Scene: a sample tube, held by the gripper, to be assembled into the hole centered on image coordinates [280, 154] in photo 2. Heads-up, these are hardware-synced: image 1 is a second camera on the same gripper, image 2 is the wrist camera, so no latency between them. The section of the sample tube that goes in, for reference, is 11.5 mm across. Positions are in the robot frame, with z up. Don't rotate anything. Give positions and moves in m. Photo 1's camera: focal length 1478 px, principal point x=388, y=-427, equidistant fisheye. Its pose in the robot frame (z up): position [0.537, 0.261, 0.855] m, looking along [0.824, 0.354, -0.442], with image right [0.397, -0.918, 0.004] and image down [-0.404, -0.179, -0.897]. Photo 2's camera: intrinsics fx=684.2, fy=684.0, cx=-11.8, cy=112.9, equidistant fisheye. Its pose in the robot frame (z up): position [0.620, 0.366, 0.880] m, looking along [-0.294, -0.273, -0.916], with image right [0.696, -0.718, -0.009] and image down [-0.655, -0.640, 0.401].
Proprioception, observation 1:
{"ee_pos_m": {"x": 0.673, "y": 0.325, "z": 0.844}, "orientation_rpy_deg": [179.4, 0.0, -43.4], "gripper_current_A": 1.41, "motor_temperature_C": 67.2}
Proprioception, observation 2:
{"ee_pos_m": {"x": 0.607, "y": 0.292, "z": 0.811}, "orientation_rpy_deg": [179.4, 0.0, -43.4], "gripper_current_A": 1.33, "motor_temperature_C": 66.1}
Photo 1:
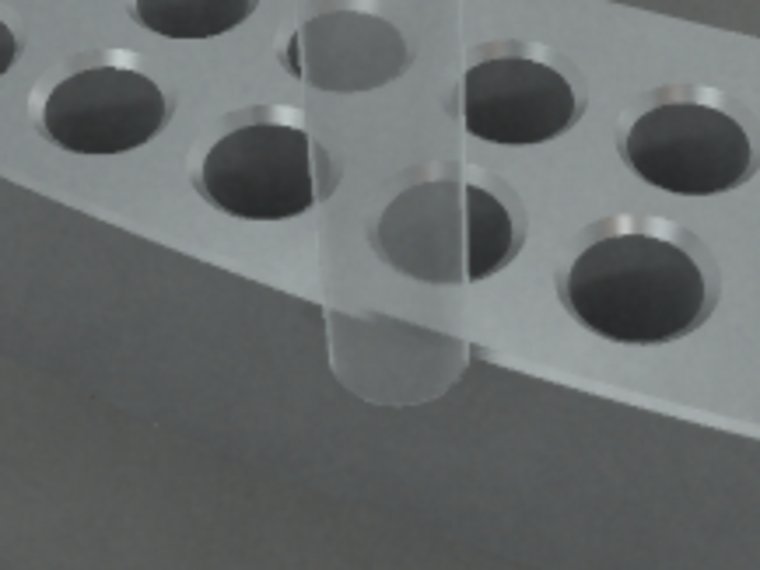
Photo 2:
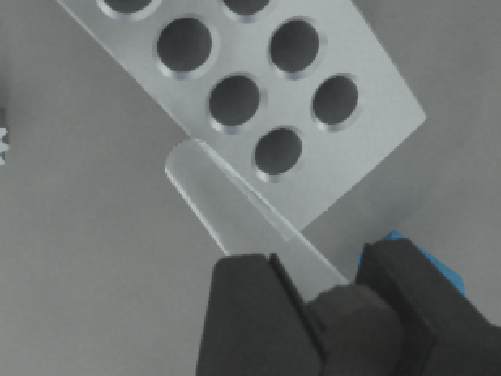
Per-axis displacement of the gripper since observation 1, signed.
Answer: {"x": -0.066, "y": -0.033, "z": -0.033}
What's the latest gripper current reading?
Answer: 1.33 A
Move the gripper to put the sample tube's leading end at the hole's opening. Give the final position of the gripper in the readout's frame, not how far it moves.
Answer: {"x": 0.624, "y": 0.276, "z": 0.810}
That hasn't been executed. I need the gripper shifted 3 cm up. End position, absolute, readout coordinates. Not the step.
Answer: {"x": 0.607, "y": 0.292, "z": 0.841}
